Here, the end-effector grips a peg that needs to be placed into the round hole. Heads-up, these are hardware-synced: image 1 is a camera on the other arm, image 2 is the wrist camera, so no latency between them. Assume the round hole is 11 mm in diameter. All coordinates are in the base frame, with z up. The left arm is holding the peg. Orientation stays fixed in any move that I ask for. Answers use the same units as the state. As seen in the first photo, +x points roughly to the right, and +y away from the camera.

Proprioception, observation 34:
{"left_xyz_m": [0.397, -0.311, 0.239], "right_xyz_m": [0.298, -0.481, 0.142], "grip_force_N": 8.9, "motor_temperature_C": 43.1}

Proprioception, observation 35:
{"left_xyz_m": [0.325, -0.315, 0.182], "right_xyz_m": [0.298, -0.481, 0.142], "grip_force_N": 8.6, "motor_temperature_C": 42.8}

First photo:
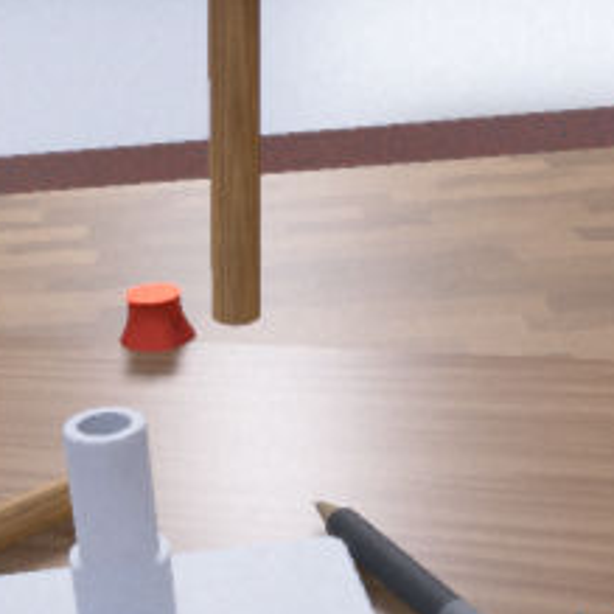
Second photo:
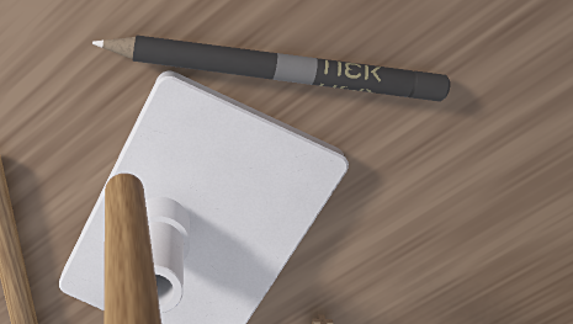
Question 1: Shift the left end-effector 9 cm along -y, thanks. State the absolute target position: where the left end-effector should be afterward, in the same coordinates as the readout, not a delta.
[0.325, -0.405, 0.182]
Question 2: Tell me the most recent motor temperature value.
42.8 C
